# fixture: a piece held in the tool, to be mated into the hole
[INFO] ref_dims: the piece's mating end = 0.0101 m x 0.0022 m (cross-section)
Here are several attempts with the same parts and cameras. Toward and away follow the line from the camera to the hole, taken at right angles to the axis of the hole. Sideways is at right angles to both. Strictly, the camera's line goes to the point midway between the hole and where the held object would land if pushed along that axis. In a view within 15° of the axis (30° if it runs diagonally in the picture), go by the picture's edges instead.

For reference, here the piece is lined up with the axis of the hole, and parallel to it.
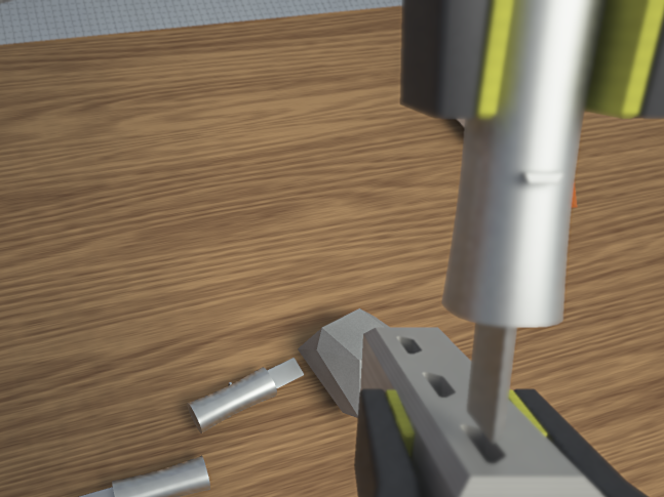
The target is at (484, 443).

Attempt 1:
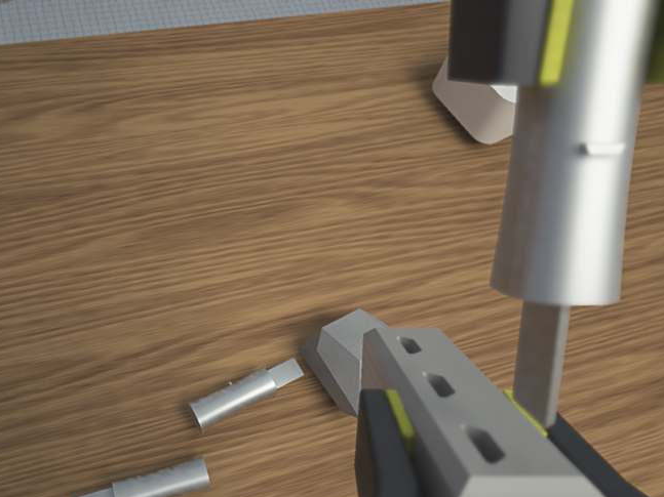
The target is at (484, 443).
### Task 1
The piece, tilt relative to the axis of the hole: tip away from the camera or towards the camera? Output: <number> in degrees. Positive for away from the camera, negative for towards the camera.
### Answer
-1.0

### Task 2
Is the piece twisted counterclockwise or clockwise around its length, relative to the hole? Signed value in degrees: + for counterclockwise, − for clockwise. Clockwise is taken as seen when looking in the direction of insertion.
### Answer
0.0

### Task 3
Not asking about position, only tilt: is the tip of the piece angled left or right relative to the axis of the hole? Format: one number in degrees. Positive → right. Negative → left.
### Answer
0.4
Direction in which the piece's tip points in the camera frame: [0.00, 0.97, 0.25]

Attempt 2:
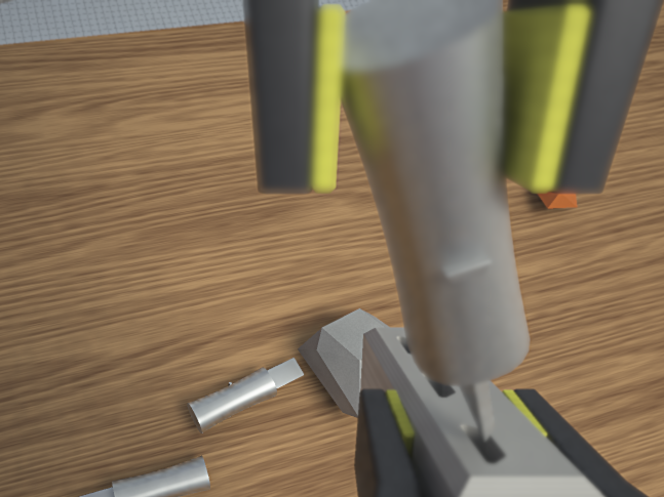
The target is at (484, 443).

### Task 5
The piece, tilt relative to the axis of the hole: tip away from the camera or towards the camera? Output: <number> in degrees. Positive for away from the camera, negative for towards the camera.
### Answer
33.1

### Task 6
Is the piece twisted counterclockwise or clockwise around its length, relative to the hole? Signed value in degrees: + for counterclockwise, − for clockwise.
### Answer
0.0

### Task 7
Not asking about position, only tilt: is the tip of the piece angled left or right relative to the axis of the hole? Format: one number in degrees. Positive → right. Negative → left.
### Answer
8.8
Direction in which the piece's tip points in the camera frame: [0.35, 0.68, 0.64]

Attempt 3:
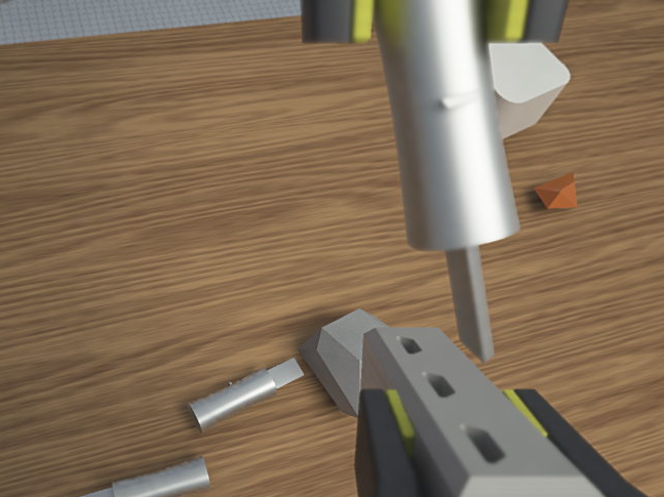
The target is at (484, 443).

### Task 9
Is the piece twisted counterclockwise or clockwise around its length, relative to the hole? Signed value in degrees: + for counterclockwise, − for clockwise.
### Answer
0.0

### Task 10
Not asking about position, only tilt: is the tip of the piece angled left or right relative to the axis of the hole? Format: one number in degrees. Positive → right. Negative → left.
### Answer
12.8
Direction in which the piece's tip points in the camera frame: [0.23, 0.94, 0.25]

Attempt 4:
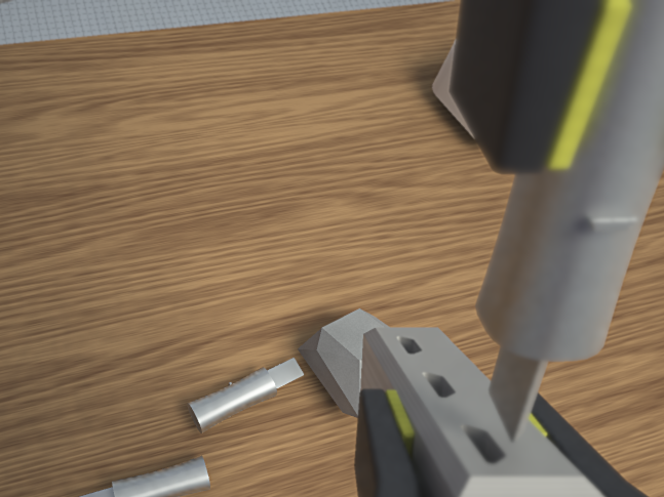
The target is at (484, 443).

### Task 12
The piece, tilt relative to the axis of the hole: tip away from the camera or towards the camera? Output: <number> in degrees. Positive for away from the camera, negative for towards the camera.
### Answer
19.7

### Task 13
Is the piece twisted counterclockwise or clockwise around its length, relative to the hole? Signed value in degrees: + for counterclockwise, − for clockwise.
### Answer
0.0

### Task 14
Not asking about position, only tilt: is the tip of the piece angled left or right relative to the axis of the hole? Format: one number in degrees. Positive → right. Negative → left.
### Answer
-6.6
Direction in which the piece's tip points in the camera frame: [0.03, 0.81, 0.59]

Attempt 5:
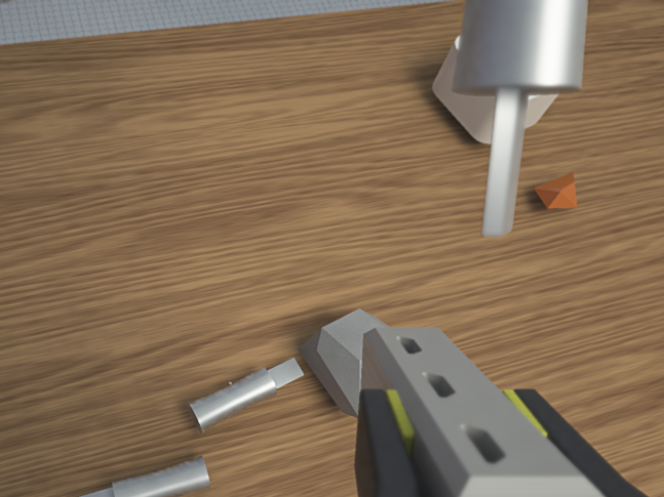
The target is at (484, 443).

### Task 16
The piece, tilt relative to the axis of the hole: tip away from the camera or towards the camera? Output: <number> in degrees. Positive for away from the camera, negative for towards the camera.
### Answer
-0.4

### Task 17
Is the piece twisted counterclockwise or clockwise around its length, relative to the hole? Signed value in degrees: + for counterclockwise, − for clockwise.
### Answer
-31.7

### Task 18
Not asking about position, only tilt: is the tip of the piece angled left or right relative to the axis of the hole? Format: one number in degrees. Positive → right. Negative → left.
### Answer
-0.4
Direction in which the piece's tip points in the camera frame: [-0.01, 0.96, 0.26]

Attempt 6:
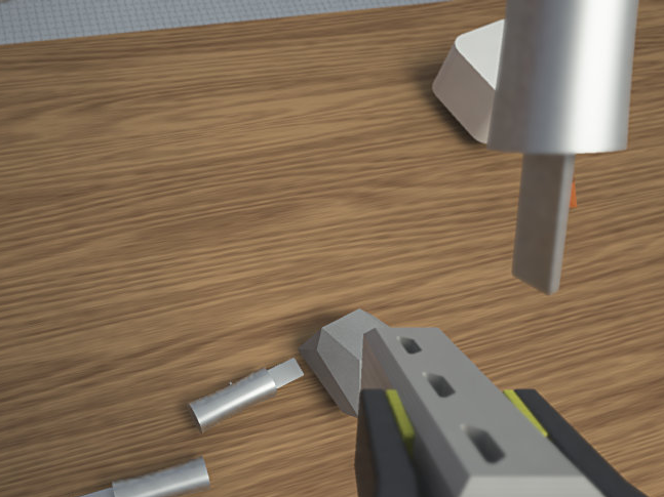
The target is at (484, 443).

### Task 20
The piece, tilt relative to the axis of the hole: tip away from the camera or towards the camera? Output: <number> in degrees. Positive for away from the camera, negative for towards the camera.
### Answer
3.3

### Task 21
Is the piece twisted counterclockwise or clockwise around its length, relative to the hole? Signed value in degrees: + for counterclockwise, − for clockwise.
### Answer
2.4

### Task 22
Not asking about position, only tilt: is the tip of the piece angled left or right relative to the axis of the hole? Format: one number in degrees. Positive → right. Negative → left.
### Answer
1.0
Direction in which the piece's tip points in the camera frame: [0.04, 0.95, 0.31]

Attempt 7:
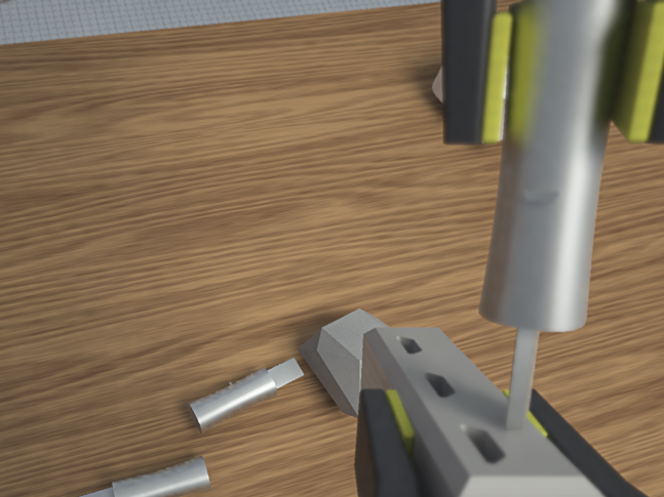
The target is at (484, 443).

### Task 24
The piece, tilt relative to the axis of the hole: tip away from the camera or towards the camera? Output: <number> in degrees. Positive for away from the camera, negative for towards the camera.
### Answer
3.2

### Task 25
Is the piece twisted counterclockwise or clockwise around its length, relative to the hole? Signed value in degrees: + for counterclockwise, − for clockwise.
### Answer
-30.9

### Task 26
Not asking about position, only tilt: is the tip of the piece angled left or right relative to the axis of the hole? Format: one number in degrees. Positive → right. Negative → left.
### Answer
0.1
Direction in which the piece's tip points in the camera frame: [0.02, 0.95, 0.32]
